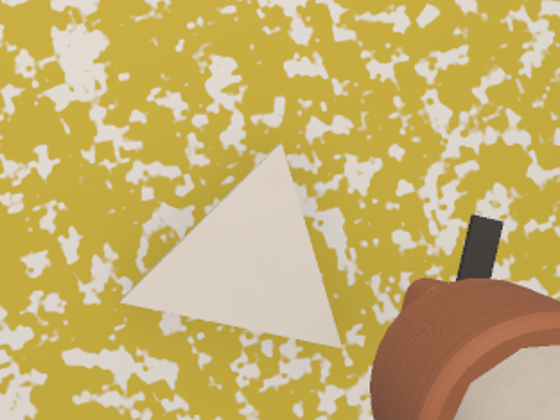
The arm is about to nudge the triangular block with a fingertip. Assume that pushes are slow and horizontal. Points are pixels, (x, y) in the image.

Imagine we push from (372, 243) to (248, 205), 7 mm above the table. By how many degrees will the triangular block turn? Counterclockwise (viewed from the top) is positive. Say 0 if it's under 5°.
31
